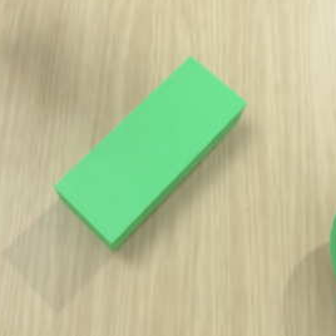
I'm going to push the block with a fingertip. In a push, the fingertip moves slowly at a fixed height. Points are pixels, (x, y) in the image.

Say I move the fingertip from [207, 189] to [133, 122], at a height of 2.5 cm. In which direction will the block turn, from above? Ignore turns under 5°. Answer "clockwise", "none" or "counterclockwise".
counterclockwise
